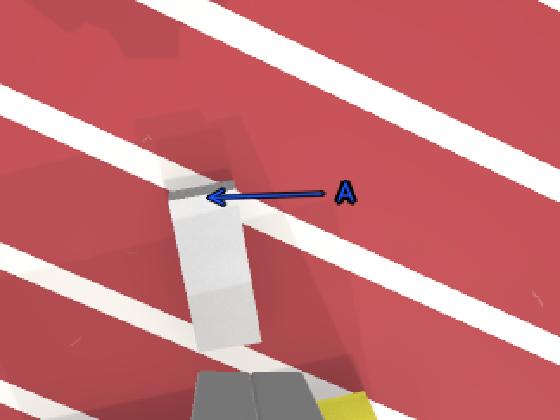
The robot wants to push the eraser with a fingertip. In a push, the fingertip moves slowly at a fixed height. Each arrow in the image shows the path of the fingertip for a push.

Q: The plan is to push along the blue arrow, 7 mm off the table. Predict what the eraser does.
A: It slides, and turns counterclockwise by about 30° (seen from above).
